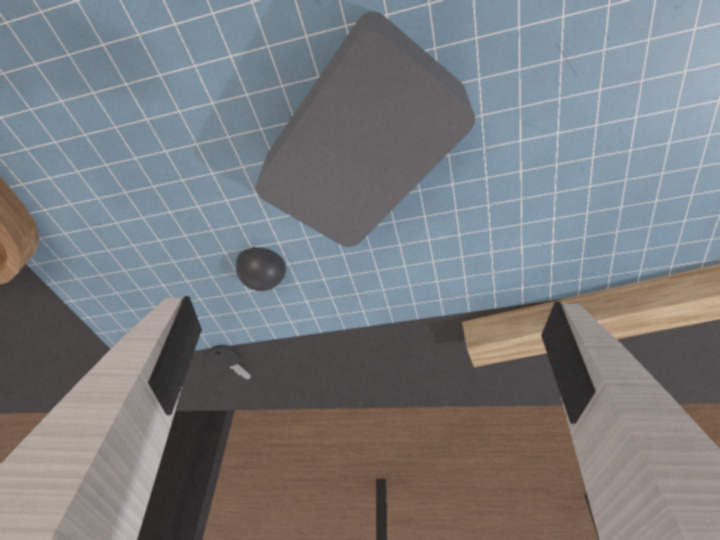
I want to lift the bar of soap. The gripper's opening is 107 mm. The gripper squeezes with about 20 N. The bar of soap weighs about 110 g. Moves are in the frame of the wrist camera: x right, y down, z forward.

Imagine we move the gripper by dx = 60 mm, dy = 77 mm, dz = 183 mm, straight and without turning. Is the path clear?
Yes

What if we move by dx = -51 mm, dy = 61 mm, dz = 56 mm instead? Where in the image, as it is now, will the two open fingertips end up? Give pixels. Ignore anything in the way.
(123, 442) and (373, 447)

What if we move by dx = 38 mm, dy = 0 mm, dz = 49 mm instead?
(329, 301) and (591, 305)
